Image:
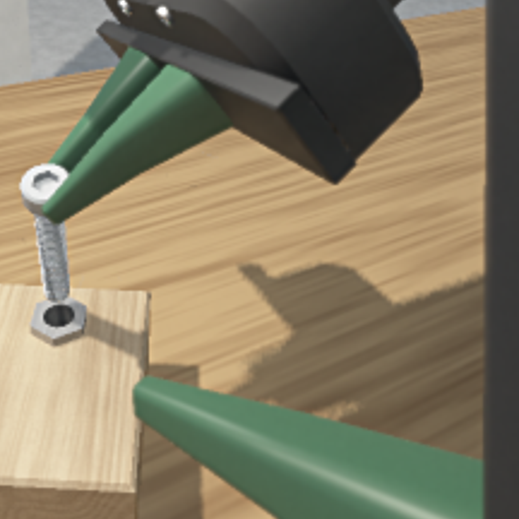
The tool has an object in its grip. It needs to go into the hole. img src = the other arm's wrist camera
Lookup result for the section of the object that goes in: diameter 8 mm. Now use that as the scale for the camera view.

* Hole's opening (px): (58, 315)
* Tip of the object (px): (57, 291)
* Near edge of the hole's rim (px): (59, 327)
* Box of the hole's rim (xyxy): [43, 304, 74, 327]
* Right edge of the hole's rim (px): (74, 313)
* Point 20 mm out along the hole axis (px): (56, 264)
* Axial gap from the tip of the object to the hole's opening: 0.8 cm
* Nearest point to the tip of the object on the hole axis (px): (58, 296)
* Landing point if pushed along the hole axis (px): (58, 310)

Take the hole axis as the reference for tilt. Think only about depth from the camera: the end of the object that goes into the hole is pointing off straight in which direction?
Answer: Away from the camera

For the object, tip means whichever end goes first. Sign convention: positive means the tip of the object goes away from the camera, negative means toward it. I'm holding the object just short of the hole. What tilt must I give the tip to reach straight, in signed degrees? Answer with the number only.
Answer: -18

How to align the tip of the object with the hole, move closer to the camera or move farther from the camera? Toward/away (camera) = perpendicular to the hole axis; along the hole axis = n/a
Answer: Closer

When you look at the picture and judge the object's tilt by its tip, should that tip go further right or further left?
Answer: The tip should go further left.

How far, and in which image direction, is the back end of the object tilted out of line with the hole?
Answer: 2° to the left
